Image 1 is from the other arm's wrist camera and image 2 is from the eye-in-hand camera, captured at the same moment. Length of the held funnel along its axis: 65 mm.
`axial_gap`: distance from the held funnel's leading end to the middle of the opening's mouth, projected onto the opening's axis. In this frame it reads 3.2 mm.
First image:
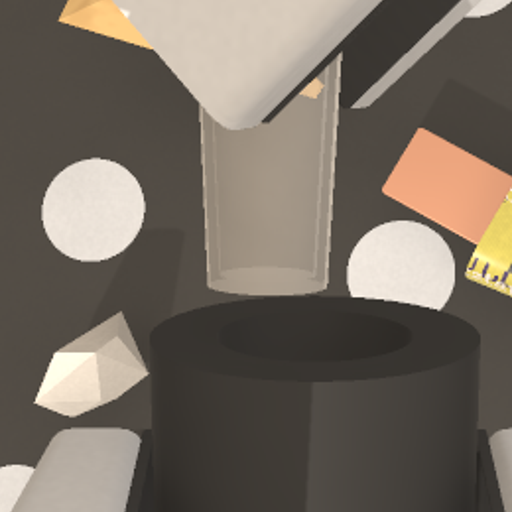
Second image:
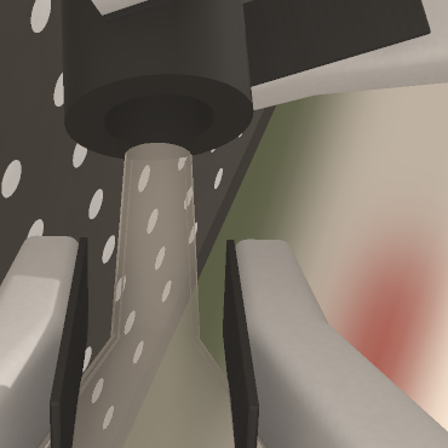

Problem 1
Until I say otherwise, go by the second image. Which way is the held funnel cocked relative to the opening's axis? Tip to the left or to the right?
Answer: right

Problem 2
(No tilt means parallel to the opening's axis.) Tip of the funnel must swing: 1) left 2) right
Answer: 1

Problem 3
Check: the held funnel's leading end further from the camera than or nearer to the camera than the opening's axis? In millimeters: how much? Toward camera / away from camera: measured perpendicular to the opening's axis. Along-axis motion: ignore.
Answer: 4 mm further

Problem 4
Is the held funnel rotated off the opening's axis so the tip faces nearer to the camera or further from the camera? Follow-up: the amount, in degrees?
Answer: 0 degrees
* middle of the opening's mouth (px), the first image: [314, 334]
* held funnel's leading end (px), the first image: [267, 285]
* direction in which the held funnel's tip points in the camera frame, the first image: [-0.01, 0.97, 0.25]
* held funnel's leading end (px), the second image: [158, 157]
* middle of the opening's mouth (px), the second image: [158, 120]
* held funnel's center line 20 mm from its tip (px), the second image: [155, 311]
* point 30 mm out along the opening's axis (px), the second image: [174, 359]
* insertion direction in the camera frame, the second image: [-0.05, -0.93, 0.37]
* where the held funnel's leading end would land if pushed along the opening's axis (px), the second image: [156, 133]
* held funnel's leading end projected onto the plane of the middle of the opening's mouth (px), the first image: [267, 330]

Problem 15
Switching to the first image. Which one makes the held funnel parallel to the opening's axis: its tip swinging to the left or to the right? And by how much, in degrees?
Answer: 1 degree right
